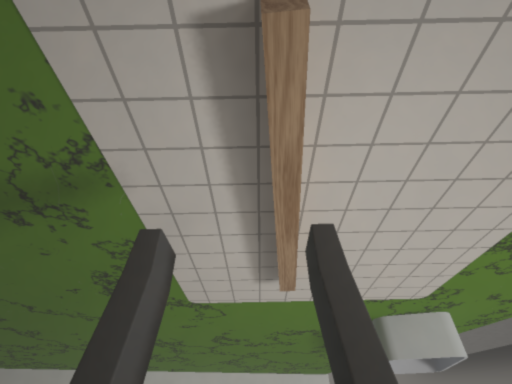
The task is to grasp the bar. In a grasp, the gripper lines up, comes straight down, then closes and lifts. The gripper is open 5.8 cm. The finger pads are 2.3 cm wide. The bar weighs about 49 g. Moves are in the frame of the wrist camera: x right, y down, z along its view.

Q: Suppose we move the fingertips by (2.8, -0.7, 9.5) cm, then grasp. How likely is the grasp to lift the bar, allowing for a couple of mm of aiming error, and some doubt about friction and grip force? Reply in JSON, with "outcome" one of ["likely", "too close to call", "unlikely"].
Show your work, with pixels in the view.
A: Open fingertips: (244, 212) and (321, 209)
Their height above the table: 0.6 cm
Way in: clear.
The fingers overlap it by 1.1 cm from their tips.
Width at the pads: 1.8 cm
Once gripped, the pads press on it head-on.
Weight: about 49 g
Center of mass: (286, 213), 0.0 cm horizontally from the middle of where it's gripped
The pads can hold that.
Answer: {"outcome": "likely"}
